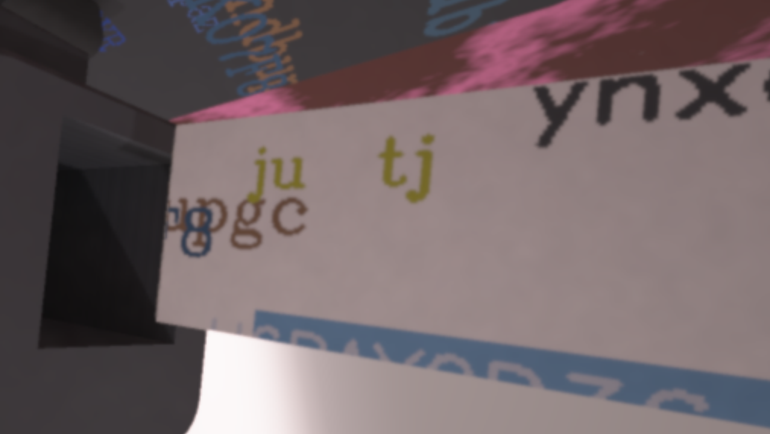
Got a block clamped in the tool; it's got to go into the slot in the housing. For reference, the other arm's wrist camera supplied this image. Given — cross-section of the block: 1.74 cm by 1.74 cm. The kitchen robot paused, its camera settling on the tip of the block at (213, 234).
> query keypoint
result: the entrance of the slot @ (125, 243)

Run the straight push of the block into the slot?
Yes. It's lined up and straight, so push it straight in.

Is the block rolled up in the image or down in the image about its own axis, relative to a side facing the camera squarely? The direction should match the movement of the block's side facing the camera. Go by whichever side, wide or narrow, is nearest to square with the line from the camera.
up

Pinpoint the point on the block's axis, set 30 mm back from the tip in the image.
(625, 251)

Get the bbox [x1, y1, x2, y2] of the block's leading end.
[155, 133, 260, 317]

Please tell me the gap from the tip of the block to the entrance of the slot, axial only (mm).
10 mm

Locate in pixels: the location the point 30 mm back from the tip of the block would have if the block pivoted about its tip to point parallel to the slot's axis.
(625, 251)

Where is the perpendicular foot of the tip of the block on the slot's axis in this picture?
(206, 248)

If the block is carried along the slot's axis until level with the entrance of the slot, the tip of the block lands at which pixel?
(132, 230)
